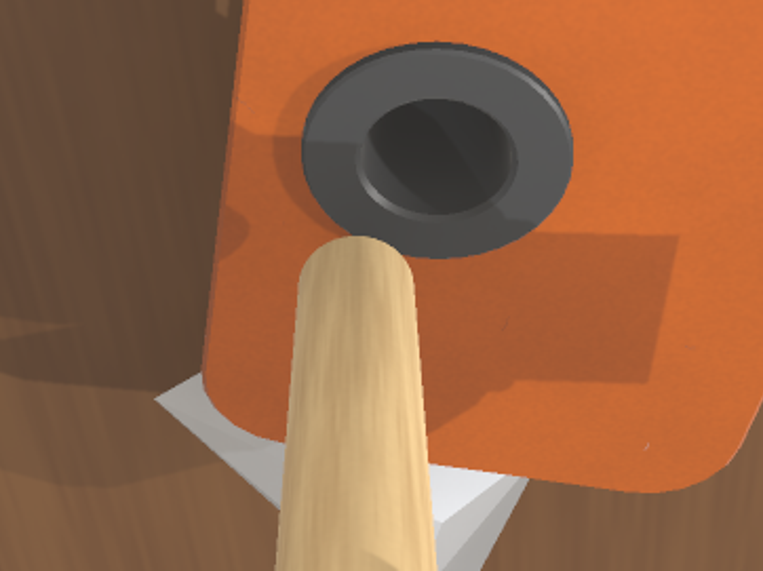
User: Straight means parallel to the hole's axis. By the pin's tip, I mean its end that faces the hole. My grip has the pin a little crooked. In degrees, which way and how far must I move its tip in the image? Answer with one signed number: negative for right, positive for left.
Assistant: -2.9°

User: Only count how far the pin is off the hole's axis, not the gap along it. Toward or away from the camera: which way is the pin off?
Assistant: Away from the camera

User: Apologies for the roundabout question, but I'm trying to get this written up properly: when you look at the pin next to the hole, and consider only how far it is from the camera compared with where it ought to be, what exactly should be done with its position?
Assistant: Move it closer to the camera

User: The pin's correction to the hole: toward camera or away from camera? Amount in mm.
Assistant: Toward camera, 11.6 mm.

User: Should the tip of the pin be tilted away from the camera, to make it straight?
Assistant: No

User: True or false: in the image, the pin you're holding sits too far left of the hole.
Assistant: True
